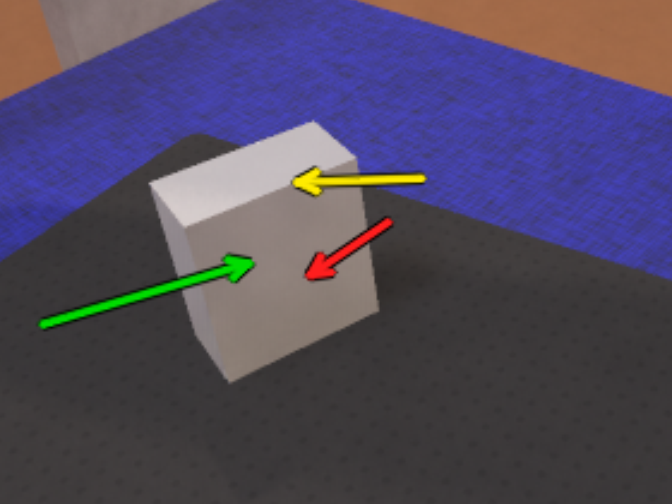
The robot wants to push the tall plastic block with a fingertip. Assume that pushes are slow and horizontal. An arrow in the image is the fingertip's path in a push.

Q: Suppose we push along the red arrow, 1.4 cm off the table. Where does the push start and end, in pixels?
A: From (388, 222) to (310, 275)

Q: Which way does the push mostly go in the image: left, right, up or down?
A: left

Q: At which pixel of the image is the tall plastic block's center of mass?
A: (271, 251)

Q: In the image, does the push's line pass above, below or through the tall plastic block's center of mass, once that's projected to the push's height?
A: Through it

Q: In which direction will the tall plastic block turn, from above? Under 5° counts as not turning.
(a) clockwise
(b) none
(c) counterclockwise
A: b
